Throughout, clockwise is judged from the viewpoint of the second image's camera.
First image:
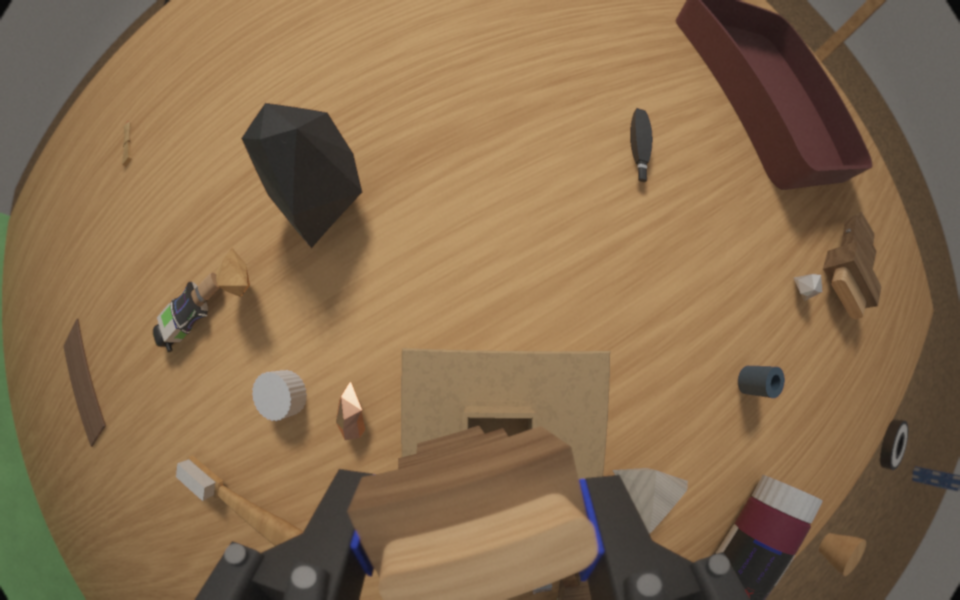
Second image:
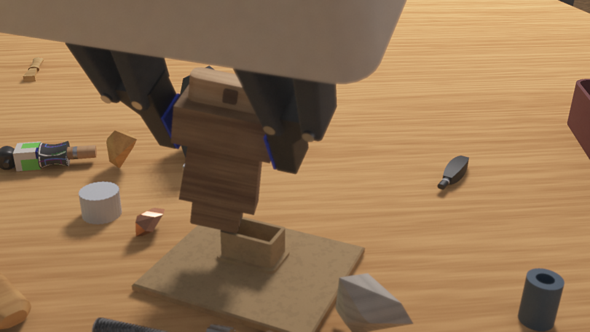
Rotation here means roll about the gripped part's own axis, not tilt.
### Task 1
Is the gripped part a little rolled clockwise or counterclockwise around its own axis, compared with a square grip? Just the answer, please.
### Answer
Counterclockwise
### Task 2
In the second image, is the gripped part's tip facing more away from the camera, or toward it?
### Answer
Away
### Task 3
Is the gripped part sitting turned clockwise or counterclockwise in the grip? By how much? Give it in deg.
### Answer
16.9° counterclockwise
